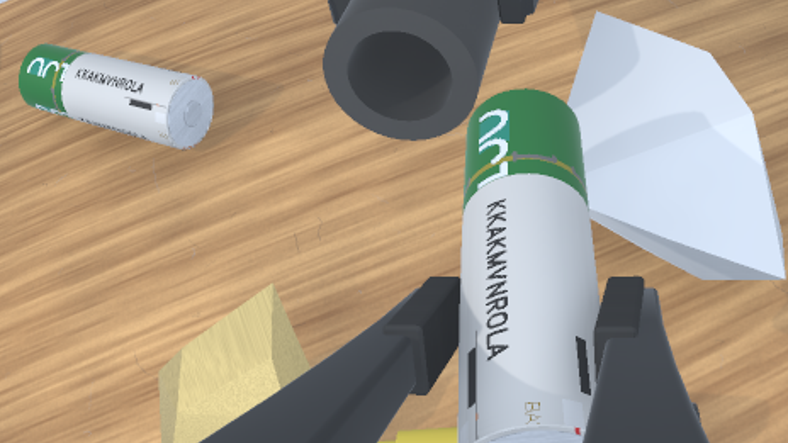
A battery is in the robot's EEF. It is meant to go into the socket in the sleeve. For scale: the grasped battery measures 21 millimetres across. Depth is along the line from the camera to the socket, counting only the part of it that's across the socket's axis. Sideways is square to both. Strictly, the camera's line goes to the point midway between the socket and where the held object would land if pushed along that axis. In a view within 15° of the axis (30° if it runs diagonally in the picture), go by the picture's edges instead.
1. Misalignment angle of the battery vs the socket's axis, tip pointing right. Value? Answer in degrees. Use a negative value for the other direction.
-8
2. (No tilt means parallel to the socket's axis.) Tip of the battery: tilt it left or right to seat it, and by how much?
Right by 8°
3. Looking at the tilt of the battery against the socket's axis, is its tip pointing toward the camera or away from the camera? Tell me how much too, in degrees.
Away, 3 deg
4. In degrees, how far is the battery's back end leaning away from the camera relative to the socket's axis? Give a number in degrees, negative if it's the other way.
-3
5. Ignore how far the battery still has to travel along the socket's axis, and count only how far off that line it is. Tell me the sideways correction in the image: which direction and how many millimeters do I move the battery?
Left, 25.9 mm
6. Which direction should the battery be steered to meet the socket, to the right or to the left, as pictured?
It should be steered to the left.
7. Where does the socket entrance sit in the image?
(399, 77)
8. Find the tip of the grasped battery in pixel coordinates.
(523, 134)
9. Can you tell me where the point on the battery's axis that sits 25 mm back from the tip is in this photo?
(526, 228)
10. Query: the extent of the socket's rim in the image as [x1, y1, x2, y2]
[347, 31, 452, 120]
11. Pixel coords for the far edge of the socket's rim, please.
(389, 118)
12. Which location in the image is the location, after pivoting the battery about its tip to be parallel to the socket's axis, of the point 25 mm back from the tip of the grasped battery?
(504, 230)
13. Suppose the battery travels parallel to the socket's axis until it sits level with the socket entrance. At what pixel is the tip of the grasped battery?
(531, 96)
